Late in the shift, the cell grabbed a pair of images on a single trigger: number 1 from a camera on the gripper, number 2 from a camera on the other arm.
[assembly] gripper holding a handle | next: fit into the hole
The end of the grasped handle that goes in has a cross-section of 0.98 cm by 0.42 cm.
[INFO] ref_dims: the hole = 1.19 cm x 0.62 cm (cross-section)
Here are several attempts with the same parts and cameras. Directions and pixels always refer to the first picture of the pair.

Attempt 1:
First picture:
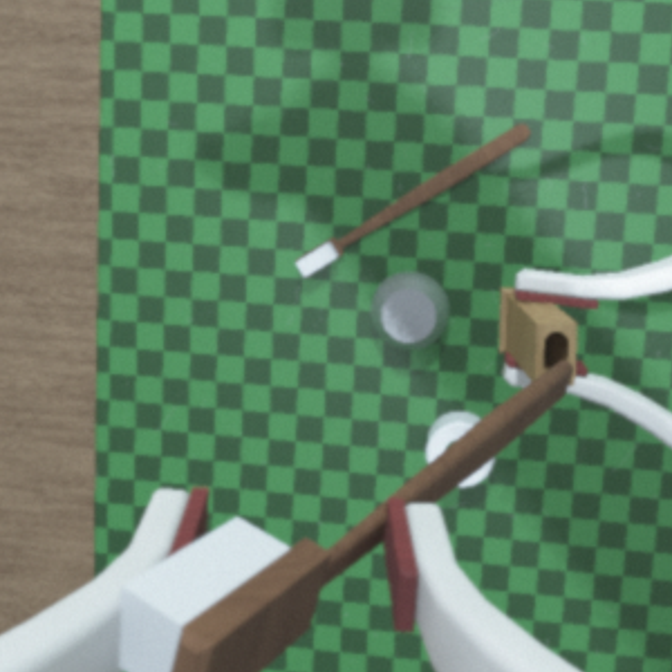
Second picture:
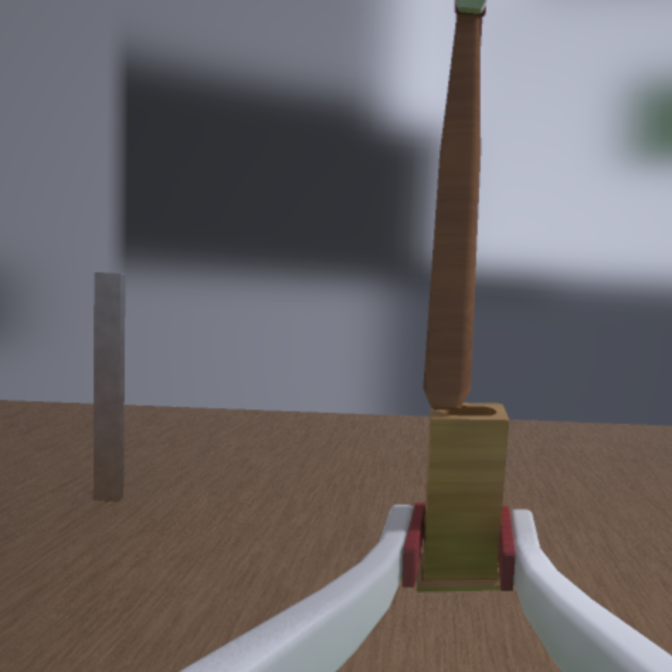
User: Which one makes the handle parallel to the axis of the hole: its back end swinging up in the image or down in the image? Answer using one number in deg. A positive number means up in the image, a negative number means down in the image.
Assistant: -2

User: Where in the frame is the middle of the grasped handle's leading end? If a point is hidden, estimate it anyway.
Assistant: (565, 376)

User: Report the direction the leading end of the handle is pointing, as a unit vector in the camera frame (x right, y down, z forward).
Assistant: [0.47, -0.08, 0.88]

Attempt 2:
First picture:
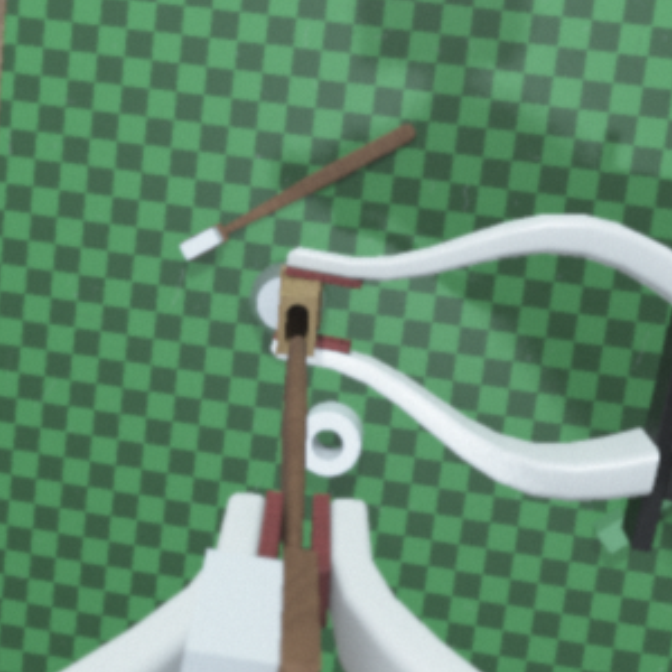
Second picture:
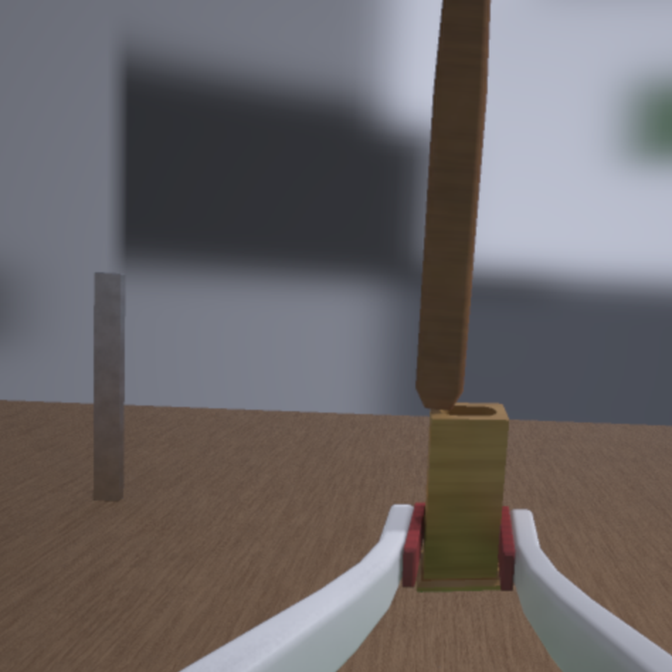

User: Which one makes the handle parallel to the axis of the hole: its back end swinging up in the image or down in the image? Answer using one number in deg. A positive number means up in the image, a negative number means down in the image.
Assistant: -1

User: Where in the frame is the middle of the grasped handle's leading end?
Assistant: (296, 351)

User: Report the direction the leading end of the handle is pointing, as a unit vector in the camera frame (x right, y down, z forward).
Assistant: [-0.07, -0.11, 0.99]

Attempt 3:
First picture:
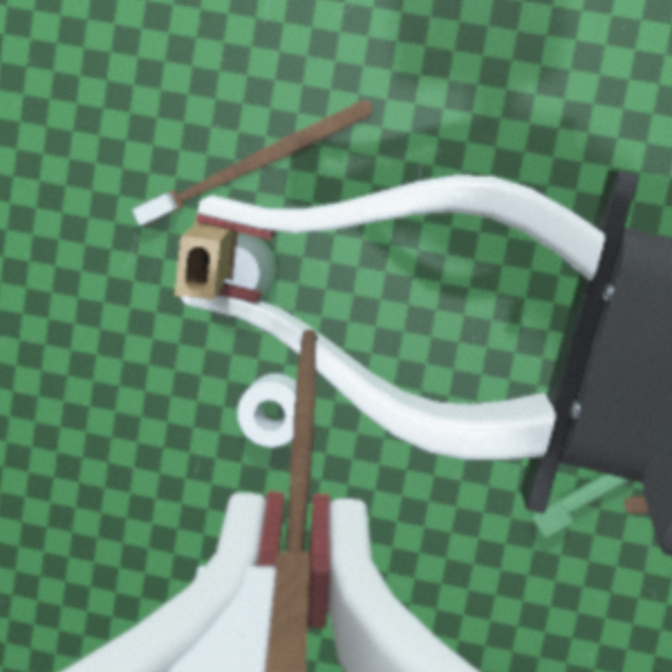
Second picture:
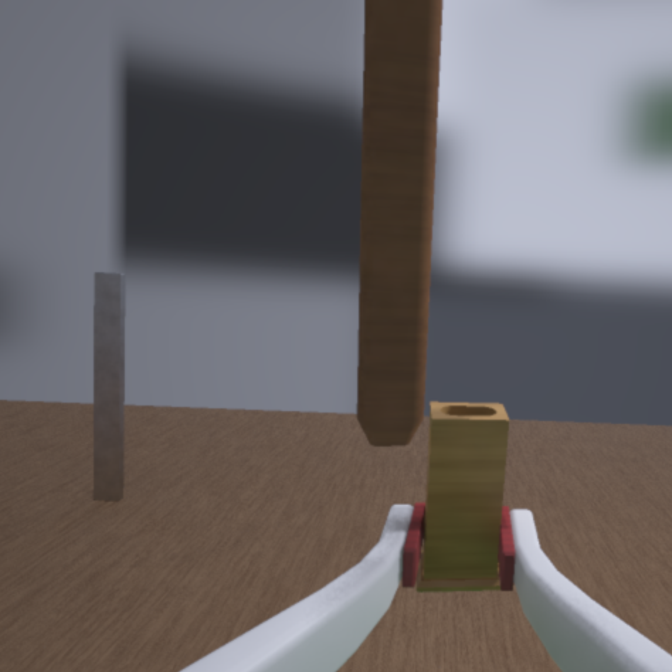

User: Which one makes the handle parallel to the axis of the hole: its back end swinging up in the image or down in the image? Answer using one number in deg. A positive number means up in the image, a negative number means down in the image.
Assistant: 0

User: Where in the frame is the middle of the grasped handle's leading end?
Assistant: (309, 344)

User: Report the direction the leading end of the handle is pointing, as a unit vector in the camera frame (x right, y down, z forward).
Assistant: [-0.04, -0.13, 0.99]

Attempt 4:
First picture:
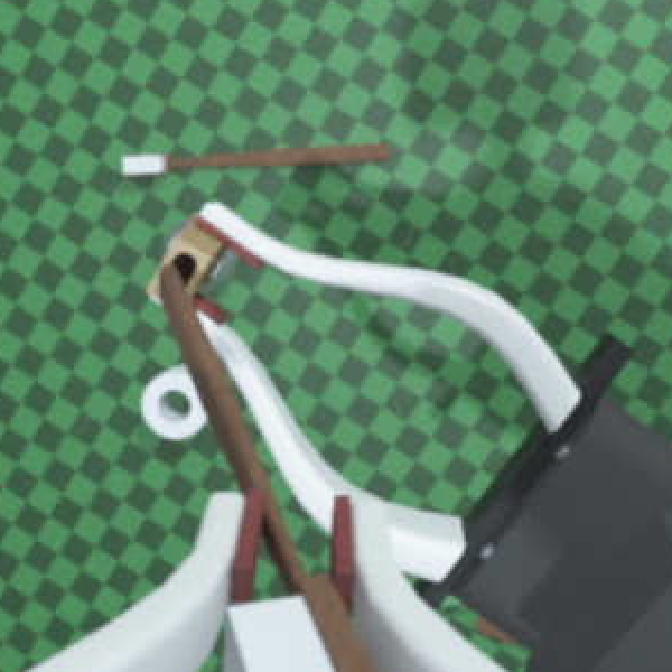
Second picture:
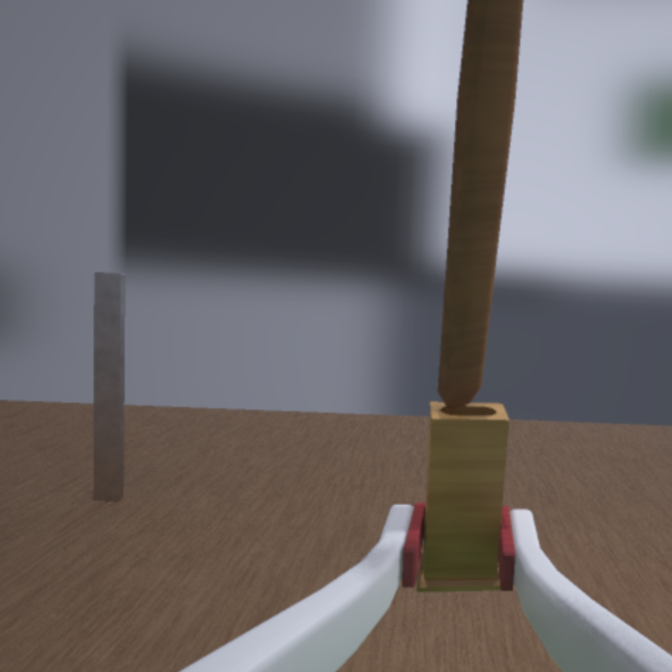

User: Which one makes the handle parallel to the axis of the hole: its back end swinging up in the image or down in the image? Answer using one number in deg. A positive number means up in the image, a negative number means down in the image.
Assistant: 10

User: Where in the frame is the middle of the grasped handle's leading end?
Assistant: (165, 277)

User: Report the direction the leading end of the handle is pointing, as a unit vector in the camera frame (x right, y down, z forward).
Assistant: [-0.34, -0.30, 0.89]

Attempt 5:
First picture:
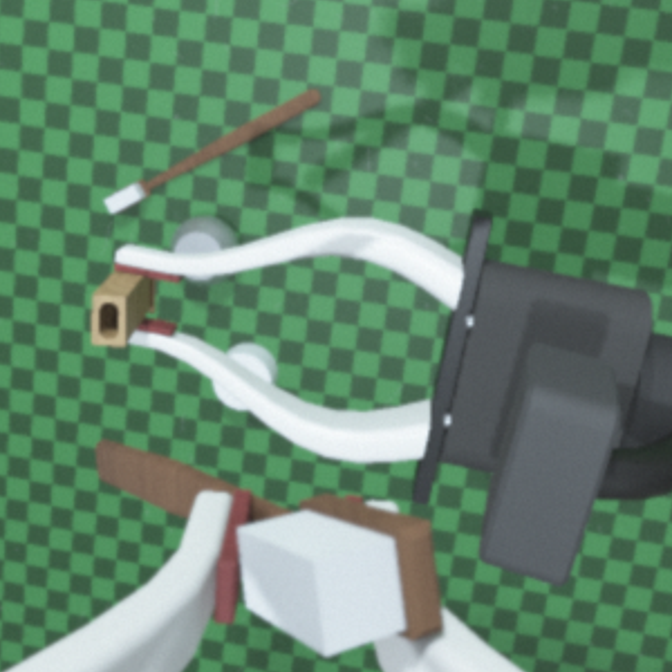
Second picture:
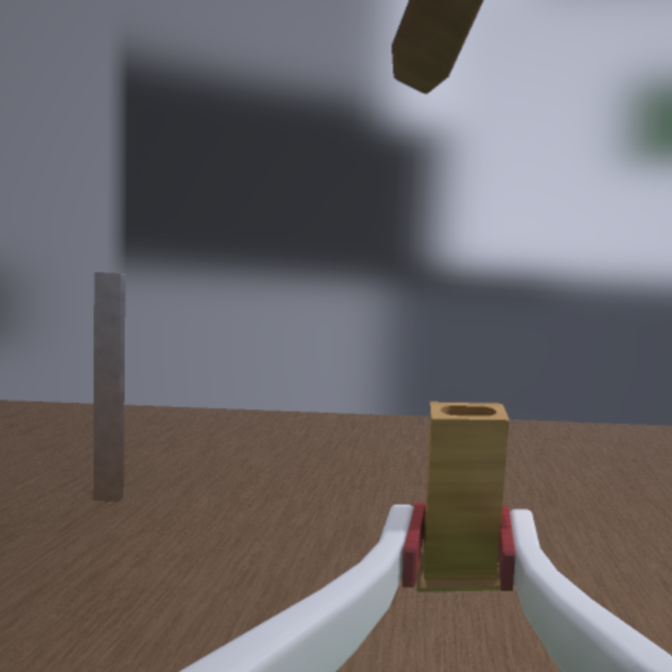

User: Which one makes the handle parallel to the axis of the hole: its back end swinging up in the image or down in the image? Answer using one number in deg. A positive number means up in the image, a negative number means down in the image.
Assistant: -19

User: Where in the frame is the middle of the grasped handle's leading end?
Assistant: (101, 458)

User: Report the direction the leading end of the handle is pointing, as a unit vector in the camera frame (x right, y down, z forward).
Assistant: [-0.47, 0.13, 0.87]

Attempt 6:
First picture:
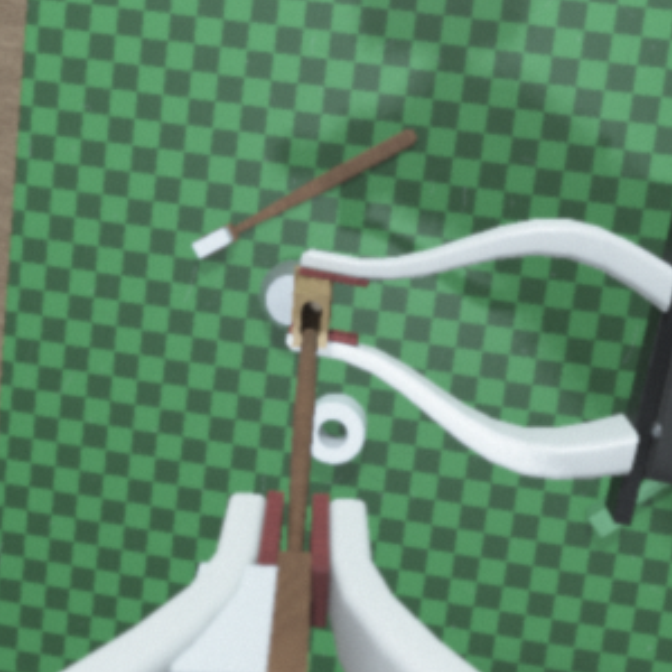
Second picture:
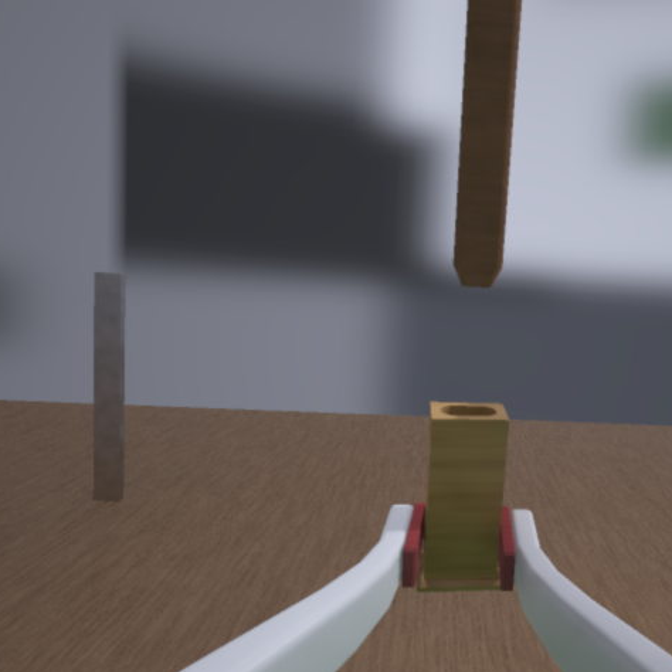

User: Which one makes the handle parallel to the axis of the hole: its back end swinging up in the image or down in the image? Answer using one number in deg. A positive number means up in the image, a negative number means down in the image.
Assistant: 0

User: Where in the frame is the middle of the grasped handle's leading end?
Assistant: (309, 344)

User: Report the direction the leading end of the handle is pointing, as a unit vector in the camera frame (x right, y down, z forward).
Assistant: [-0.04, -0.13, 0.99]
